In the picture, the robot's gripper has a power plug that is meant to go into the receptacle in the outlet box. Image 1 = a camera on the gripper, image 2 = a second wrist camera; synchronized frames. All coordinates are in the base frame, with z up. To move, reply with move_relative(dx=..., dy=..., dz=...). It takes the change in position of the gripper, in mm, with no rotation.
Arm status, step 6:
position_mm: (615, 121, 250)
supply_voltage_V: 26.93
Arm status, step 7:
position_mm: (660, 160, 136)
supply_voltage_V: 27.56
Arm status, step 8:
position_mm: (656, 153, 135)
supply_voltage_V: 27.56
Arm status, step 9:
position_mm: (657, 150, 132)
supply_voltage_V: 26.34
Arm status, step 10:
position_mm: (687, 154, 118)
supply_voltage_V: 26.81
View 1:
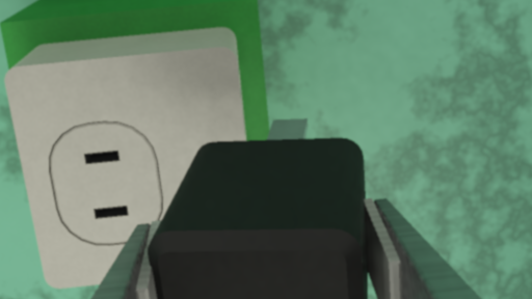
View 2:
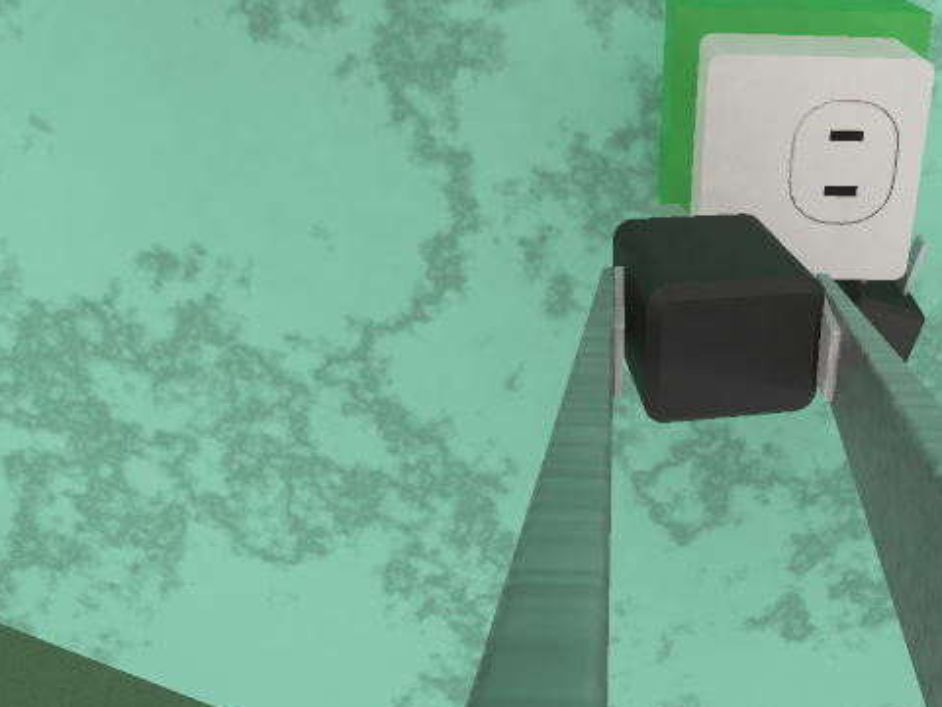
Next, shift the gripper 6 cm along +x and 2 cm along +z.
move_relative(dx=60, dy=0, dz=20)

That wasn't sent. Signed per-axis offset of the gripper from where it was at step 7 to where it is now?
(27, -6, -18)
